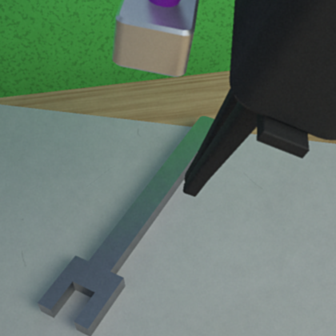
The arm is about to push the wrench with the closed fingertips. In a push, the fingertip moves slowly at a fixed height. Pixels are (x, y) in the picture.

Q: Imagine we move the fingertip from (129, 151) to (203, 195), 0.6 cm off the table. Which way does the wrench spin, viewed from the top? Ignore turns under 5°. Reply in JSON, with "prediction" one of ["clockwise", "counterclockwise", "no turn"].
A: {"prediction": "clockwise"}
